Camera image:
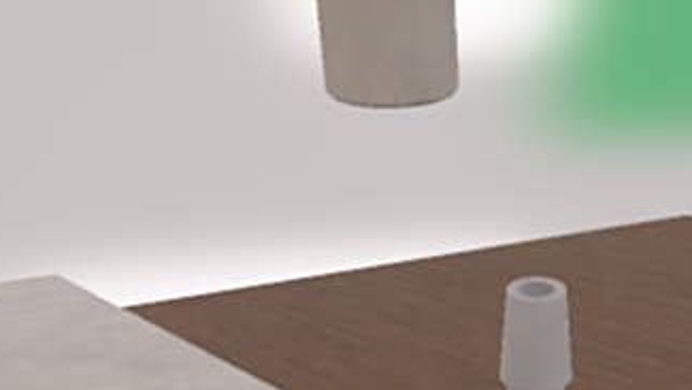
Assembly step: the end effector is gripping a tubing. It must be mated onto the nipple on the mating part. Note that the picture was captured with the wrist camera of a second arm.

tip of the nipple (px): [536, 289]
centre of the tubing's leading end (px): [393, 91]
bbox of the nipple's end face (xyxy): [507, 277, 565, 301]
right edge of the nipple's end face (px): [565, 288]
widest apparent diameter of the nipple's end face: 59 px
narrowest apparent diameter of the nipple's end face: 24 px
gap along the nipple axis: 12.5 mm
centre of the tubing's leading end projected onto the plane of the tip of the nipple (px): [407, 284]
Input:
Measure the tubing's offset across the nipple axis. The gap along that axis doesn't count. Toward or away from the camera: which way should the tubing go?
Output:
Toward the camera
